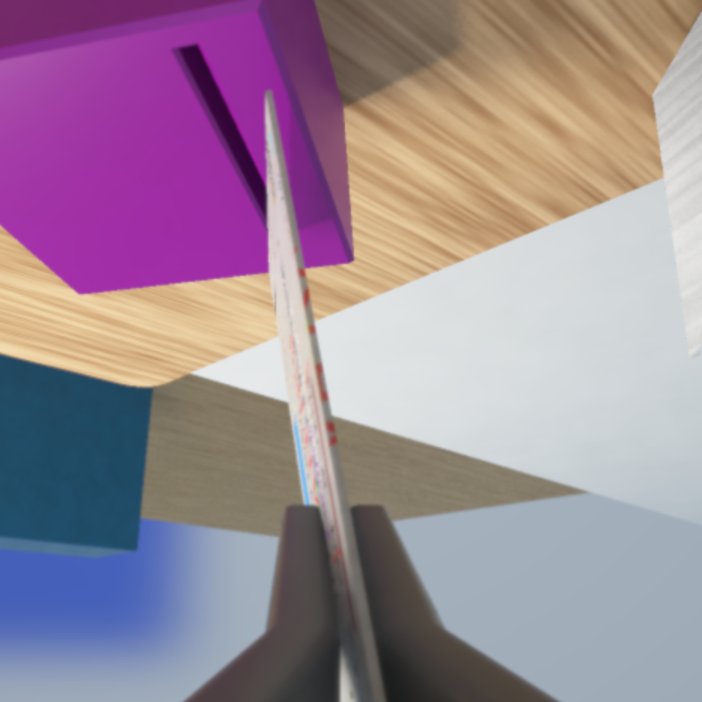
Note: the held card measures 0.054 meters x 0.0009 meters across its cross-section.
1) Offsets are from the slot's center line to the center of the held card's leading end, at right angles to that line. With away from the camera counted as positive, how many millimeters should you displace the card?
-1.6 mm
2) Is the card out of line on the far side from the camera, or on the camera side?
On the far side from the camera, 1.6 mm.
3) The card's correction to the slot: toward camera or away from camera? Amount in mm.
Toward camera, 1.6 mm.
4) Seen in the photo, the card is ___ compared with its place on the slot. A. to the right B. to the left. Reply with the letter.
A
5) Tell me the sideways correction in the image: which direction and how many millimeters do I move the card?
Left, 4.7 mm
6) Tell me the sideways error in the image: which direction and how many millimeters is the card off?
Right, 4.7 mm
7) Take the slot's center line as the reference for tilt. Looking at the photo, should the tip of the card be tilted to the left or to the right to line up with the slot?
To the right.
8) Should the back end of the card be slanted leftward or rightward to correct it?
It should be slanted leftward.
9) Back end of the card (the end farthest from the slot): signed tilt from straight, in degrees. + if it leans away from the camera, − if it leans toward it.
-2°
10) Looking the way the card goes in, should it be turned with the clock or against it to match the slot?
Against it
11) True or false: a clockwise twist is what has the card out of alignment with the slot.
True
